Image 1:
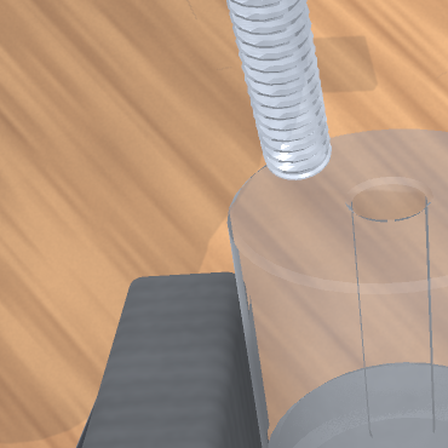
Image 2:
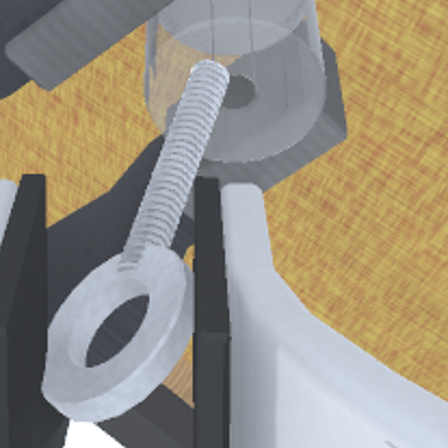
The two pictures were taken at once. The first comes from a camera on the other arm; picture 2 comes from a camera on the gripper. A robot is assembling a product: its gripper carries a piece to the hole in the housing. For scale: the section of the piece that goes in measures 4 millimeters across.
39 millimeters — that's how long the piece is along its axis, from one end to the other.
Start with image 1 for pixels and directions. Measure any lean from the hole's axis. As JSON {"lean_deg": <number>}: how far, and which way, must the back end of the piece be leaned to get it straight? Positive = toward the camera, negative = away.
{"lean_deg": -20}

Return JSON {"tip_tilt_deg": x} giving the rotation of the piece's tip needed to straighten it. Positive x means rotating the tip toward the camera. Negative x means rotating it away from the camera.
{"tip_tilt_deg": 20}

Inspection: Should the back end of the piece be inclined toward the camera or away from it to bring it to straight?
The back end should be inclined 20° away from the camera.

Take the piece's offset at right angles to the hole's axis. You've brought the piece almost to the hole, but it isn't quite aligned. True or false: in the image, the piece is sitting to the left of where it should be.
True

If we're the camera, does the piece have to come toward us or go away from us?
toward us

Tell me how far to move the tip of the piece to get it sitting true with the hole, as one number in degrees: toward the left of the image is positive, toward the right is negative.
3°

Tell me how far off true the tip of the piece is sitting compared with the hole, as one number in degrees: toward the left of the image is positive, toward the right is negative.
-3°
